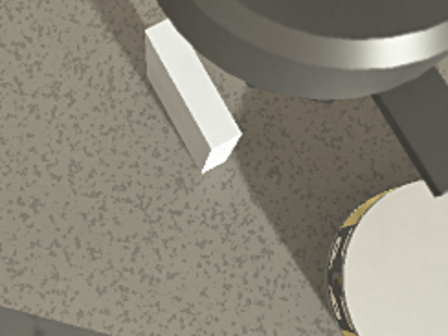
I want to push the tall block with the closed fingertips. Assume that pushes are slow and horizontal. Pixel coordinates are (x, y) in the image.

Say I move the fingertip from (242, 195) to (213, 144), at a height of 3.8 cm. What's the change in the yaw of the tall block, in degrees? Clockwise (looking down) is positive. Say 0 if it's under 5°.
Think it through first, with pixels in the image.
In the image, it goes mostly up.
The center of mass is at (188, 101).
The push's line passes through the center of mass.
Pushing up, through the center of mass, slides it with almost no turn.
Answer: 0
